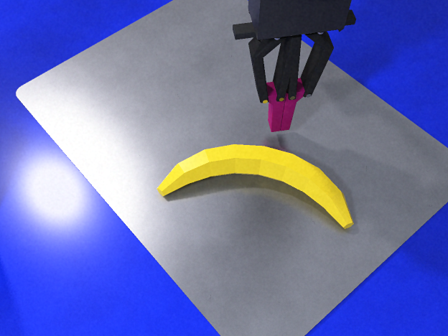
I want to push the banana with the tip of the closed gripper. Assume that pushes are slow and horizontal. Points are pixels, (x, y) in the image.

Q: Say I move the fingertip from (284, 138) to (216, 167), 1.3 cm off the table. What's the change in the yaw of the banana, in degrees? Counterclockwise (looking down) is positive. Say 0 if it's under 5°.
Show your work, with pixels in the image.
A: In the image, it goes mostly left.
The center of mass is at (259, 171).
The push's line passes above the center of mass.
Pushing left, above the center of mass, turns it counterclockwise.
Answer: 20
